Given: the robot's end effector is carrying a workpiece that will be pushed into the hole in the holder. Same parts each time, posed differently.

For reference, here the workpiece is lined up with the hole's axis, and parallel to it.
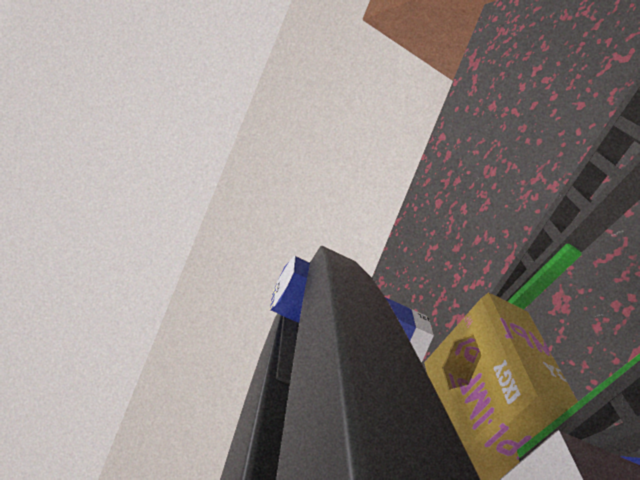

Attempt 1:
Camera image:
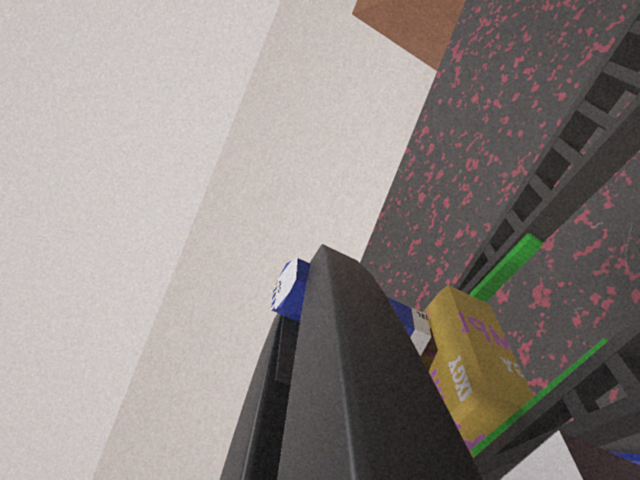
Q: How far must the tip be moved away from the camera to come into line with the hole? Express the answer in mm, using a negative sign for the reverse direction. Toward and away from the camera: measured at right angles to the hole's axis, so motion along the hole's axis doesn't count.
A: -4.5
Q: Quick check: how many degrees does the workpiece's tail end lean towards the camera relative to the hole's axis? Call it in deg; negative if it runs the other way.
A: 4.3
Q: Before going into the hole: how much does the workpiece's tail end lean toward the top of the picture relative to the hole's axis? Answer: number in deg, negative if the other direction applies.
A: -0.8
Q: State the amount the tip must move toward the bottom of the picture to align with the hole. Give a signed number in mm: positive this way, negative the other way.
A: 4.2
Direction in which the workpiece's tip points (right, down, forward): [0.86, 0.40, 0.33]

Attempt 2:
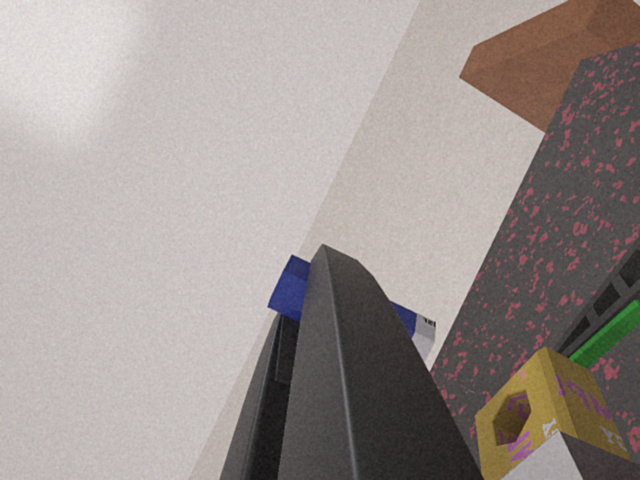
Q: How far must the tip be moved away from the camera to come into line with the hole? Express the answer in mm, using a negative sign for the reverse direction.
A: 2.0
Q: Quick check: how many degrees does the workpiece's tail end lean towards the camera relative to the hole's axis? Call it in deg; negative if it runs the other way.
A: -2.4
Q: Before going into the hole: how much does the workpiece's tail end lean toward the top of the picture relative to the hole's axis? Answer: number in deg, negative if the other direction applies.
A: -3.7
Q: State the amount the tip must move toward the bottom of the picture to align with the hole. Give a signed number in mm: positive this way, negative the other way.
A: 4.5
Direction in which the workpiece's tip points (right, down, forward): [0.90, 0.43, 0.01]

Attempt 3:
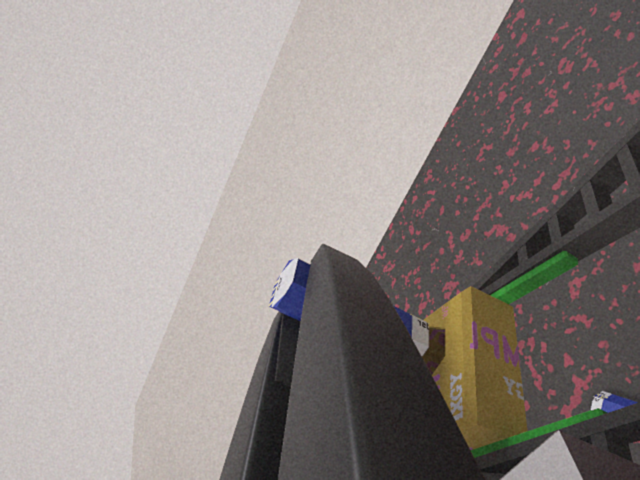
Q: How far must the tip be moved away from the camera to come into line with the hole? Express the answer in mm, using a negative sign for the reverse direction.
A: -0.3
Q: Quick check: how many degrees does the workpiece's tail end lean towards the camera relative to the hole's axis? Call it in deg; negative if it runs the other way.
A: 2.7
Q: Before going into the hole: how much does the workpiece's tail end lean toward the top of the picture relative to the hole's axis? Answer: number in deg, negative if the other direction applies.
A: 1.7
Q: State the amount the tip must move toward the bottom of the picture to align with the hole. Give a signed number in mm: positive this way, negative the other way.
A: 0.3
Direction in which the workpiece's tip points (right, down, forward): [0.85, 0.44, 0.29]

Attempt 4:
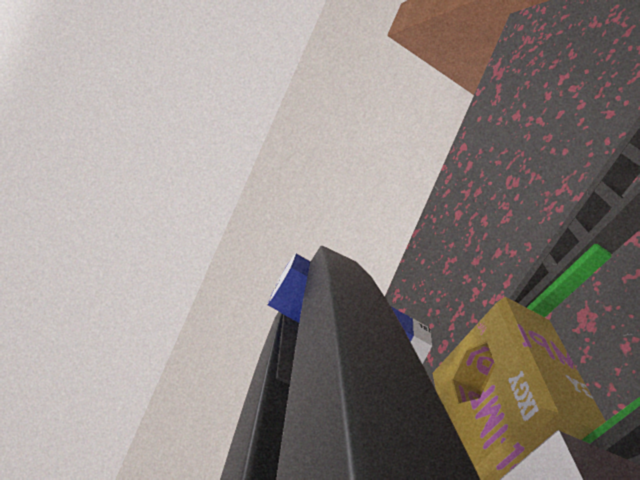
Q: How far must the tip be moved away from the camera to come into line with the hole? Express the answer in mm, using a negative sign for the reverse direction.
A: -9.3
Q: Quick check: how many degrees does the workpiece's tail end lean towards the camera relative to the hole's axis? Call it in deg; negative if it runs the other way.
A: -4.0
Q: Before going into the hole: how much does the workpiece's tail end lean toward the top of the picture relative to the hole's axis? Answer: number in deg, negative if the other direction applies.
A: 2.9
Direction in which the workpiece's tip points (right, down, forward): [0.86, 0.49, 0.12]

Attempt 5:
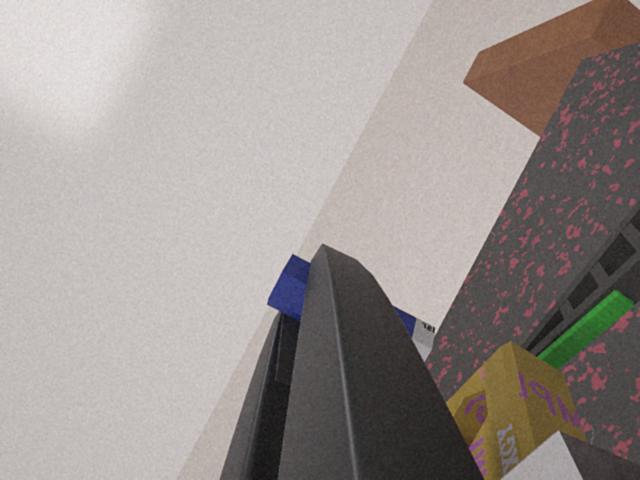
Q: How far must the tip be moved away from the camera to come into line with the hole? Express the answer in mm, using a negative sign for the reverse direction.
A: -13.9
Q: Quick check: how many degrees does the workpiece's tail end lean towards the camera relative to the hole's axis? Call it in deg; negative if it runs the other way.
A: -3.1
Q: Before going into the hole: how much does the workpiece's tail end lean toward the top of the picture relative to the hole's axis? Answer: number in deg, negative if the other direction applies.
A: -3.9
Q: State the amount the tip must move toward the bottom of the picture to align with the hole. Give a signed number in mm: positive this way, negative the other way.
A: 8.2
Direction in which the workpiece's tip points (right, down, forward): [0.89, 0.46, -0.01]

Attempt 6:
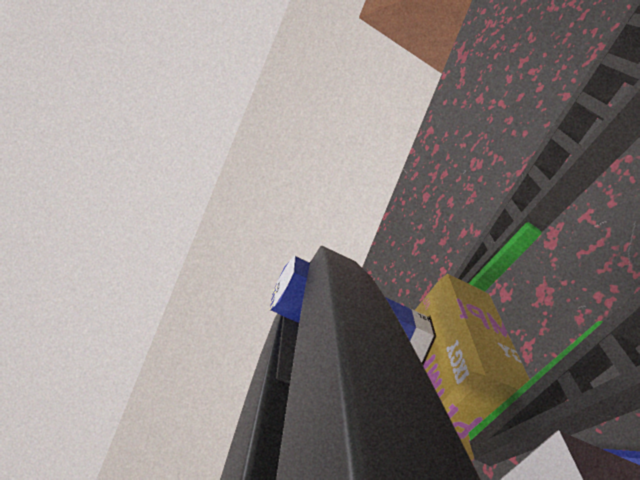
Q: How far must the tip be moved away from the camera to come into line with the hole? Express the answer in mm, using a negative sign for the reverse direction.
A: -0.3
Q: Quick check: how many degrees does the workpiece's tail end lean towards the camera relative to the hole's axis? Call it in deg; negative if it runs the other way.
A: 0.0
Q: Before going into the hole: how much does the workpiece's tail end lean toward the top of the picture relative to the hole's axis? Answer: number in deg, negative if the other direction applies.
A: 0.0
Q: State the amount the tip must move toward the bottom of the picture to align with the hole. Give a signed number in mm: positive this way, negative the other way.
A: 0.4
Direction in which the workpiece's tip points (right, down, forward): [0.88, 0.42, 0.24]

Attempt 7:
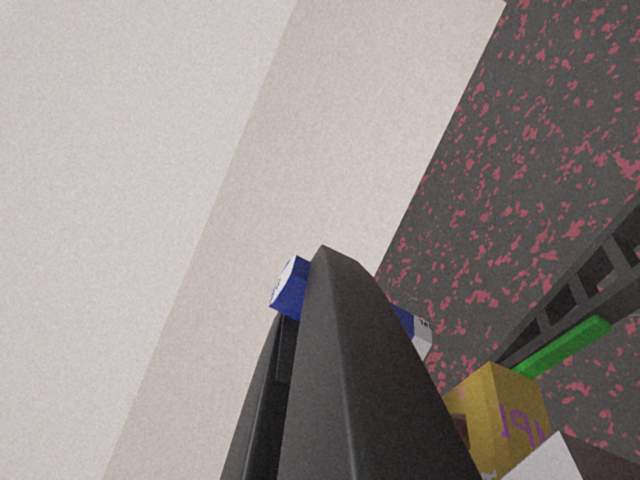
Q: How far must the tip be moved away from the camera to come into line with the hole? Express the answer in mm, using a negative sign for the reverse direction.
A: -15.6
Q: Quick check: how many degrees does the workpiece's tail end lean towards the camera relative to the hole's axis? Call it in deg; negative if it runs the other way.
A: -2.6
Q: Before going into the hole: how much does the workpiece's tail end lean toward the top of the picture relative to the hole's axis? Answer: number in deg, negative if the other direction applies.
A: 2.8
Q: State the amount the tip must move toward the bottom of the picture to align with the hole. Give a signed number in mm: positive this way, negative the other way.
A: 18.1
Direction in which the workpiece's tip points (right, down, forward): [0.87, 0.46, 0.19]
